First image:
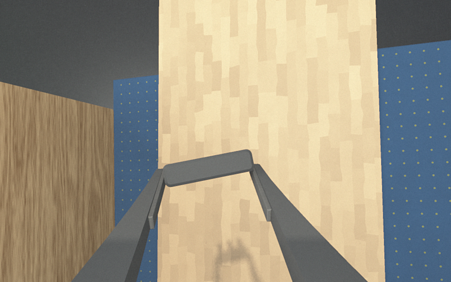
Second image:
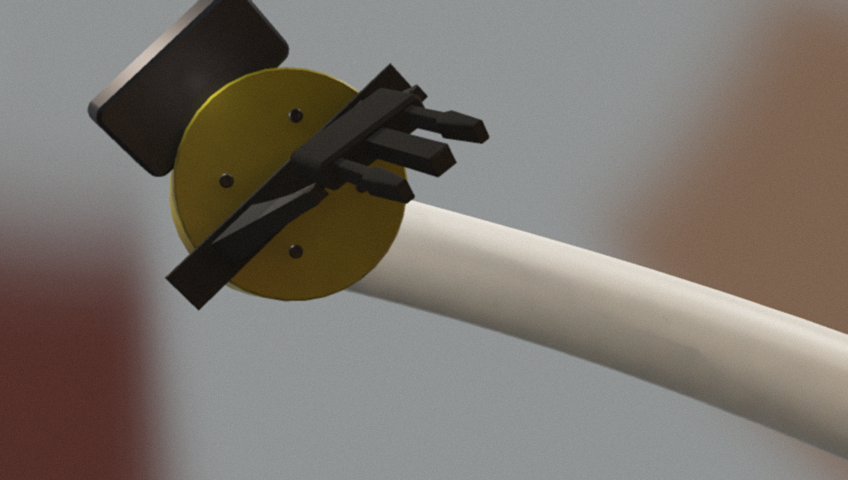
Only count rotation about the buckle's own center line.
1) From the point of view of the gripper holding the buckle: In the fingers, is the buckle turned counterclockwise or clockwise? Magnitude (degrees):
counterclockwise, 8 degrees
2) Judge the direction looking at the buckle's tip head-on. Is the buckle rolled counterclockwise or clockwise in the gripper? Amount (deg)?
clockwise, 8 degrees
